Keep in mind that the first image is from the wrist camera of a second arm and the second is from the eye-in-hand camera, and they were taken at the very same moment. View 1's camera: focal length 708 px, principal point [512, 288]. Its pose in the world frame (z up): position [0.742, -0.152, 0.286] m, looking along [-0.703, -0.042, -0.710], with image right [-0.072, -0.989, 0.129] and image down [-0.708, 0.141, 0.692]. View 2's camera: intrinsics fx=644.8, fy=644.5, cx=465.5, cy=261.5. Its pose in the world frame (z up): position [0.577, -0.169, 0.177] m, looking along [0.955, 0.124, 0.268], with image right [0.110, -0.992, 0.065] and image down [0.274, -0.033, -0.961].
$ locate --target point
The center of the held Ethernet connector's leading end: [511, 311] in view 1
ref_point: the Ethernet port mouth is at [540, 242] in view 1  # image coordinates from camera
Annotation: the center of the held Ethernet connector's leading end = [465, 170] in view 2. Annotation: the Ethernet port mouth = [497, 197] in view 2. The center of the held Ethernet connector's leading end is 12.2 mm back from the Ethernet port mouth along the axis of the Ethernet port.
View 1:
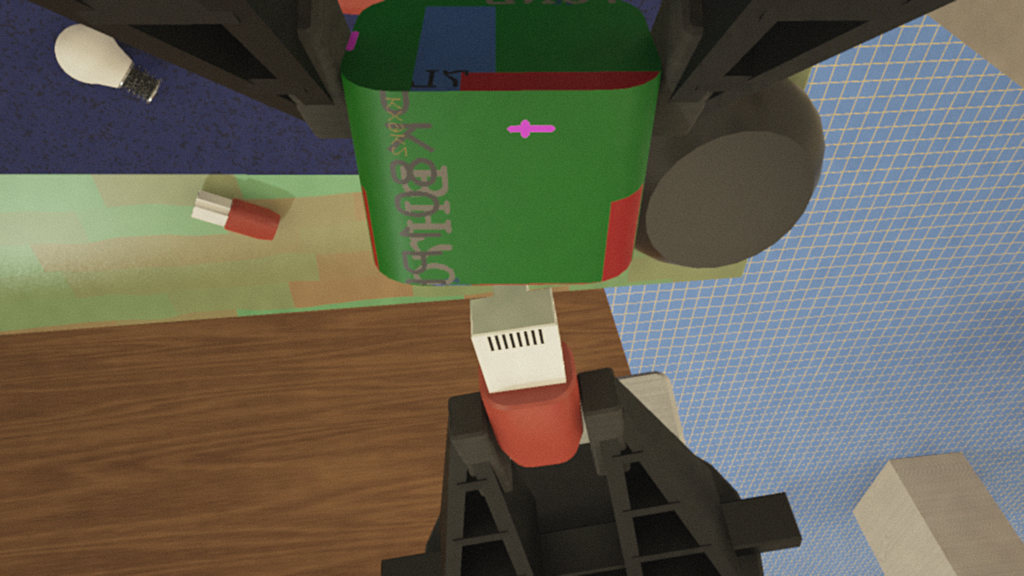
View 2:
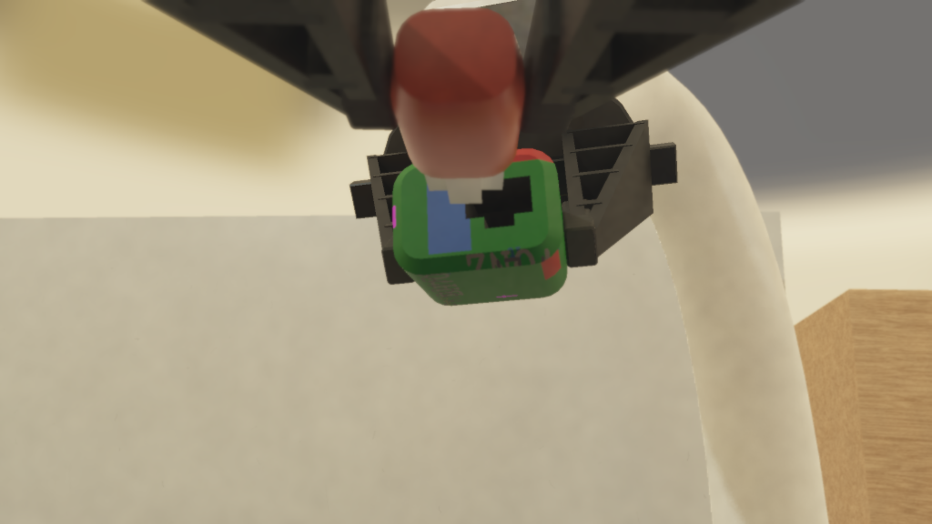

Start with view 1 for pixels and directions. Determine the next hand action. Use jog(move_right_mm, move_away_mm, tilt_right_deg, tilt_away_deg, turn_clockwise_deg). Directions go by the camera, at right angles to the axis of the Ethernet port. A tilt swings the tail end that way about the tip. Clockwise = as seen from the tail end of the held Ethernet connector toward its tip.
jog(3.5, 0.0, -8, -8, -3)
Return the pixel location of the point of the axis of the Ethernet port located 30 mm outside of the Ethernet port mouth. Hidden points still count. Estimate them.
[534, 393]
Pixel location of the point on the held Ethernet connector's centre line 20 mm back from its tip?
[530, 387]
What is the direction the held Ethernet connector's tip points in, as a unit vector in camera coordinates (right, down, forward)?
[-0.15, -0.63, -0.77]
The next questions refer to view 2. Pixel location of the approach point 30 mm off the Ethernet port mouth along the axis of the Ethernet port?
[466, 109]
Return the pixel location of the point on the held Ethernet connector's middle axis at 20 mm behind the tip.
[461, 121]
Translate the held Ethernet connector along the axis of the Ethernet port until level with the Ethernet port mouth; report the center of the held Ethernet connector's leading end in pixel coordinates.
[478, 200]
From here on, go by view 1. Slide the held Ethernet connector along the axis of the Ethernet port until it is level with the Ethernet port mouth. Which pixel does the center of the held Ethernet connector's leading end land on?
[511, 242]
